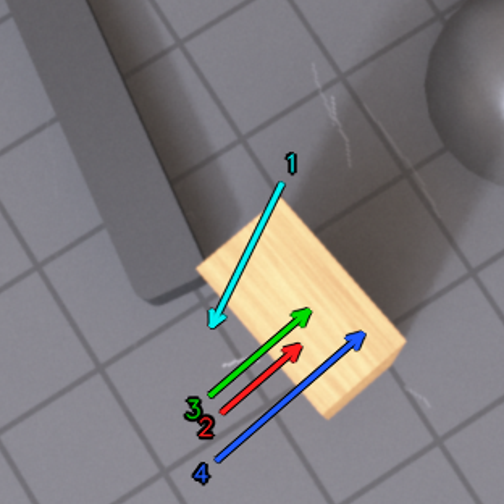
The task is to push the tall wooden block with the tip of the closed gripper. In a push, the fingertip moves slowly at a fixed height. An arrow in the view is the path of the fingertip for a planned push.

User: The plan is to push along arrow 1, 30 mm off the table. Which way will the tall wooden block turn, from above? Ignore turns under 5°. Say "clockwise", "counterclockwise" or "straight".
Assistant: counterclockwise
